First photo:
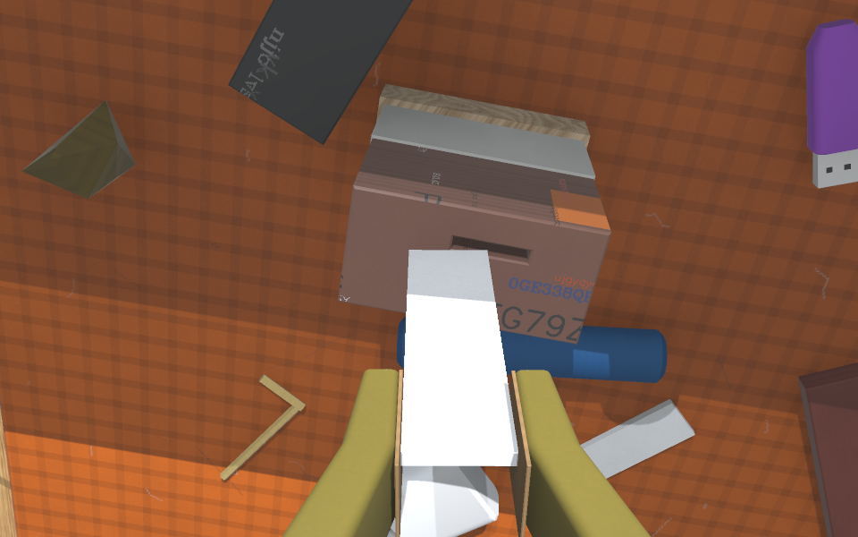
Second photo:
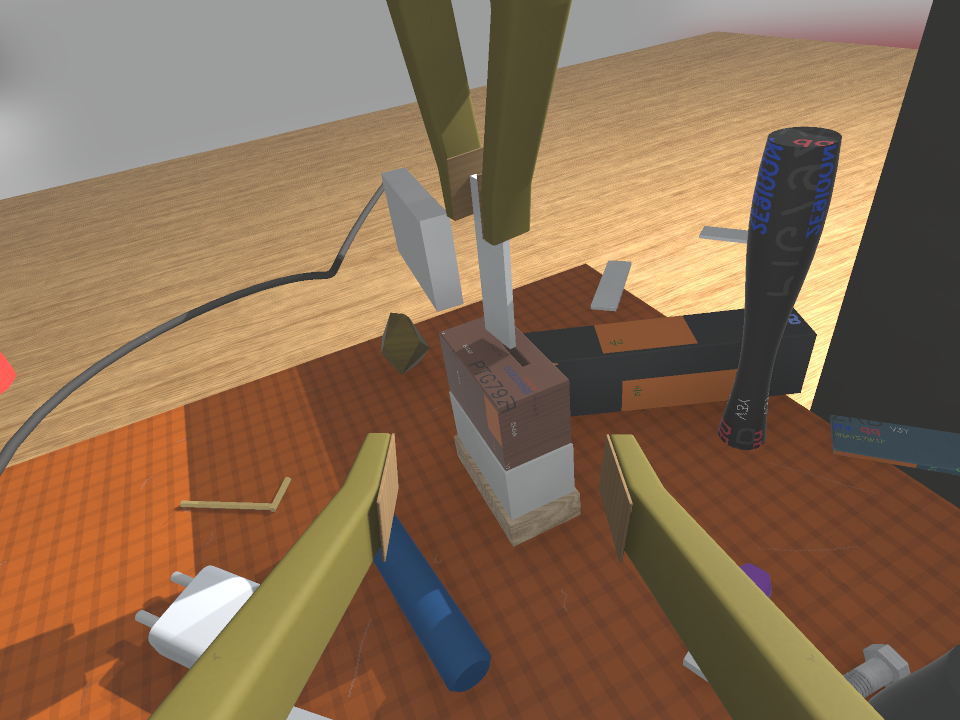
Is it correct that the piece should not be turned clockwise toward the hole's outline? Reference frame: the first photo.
No

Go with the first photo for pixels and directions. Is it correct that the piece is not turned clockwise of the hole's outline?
Yes

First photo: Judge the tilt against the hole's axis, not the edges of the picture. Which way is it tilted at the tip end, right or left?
left

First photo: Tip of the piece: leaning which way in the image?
Left

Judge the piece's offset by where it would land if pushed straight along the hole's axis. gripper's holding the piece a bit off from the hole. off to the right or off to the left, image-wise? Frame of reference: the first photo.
to the left

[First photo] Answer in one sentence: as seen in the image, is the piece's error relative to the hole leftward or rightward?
Its error is leftward.

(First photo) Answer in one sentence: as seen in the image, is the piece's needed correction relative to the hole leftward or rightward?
Its needed correction is rightward.
